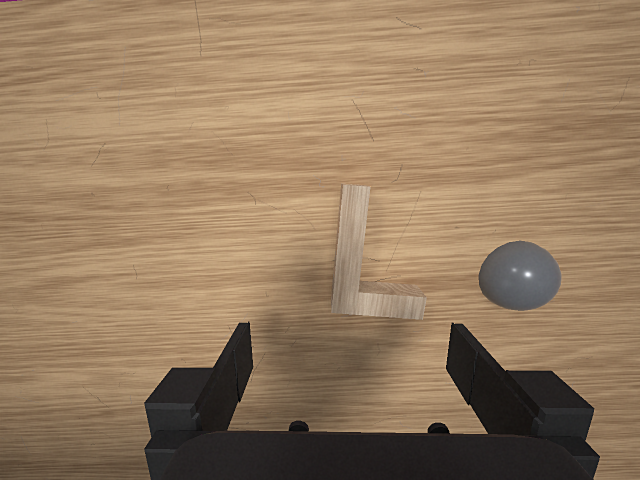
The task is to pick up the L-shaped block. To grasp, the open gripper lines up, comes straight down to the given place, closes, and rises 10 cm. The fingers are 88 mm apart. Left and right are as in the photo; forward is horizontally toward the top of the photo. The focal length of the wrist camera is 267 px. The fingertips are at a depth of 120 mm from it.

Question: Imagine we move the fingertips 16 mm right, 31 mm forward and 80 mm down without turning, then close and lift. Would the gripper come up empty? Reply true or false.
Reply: false
